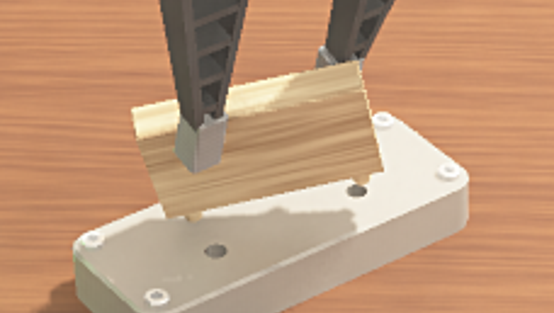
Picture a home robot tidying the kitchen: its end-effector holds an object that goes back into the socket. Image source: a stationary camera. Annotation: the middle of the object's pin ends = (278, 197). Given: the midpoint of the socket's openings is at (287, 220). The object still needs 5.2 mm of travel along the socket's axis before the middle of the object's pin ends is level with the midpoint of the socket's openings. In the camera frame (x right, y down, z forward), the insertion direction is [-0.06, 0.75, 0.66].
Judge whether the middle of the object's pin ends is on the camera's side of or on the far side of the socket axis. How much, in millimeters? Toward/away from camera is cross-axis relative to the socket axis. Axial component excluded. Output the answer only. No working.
2.6 mm to the far side
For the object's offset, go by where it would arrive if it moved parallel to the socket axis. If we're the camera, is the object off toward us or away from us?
away from us
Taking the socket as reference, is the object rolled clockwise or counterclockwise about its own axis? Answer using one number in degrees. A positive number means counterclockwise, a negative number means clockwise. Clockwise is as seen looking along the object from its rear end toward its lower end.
-29
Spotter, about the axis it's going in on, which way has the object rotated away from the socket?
Clockwise
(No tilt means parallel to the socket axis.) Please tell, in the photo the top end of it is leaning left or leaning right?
left
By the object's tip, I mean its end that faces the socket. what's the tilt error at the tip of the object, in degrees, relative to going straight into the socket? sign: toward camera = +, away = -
-18°
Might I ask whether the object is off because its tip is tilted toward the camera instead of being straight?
No
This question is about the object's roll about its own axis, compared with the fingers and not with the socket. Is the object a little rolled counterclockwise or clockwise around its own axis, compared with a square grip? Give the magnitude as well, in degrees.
28 degrees clockwise
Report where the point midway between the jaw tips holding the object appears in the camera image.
(265, 128)
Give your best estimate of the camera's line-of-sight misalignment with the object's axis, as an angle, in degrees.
37
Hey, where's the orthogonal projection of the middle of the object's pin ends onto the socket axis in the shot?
(287, 203)
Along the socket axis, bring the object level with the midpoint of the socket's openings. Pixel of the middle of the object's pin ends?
(279, 214)
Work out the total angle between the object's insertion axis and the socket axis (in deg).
20
